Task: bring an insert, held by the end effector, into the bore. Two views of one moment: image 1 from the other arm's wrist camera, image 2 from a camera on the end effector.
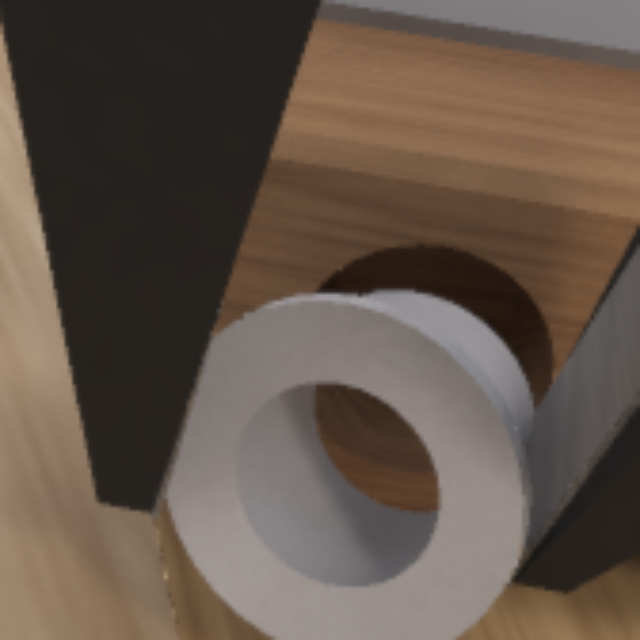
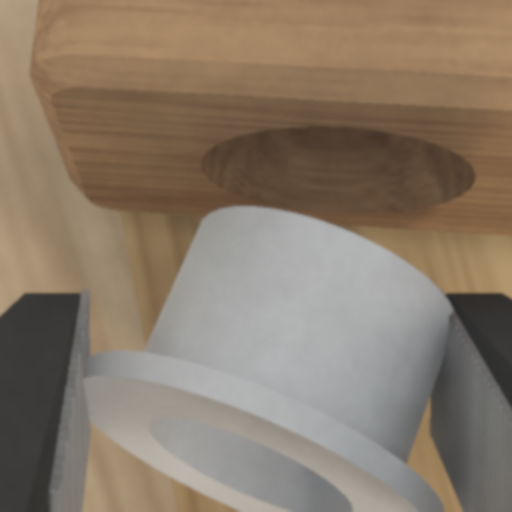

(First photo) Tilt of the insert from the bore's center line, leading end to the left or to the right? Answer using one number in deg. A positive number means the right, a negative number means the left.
17.2
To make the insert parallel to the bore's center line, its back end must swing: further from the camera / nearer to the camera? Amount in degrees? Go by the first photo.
8.9° further
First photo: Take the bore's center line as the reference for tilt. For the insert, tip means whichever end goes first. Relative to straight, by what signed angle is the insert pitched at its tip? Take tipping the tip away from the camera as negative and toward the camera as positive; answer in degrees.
-8.9°
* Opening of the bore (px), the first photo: [421, 362]
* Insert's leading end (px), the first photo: [407, 417]
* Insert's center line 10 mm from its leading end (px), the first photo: [364, 458]
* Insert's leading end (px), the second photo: [324, 278]
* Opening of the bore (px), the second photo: [336, 174]
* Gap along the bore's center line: 8.6 mm
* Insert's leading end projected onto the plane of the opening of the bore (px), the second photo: [328, 176]
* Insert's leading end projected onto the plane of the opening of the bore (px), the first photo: [413, 367]
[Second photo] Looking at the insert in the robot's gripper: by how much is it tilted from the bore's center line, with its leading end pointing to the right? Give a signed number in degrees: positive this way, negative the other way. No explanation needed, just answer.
17.7
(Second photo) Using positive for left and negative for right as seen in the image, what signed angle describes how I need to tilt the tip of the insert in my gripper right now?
17.7°
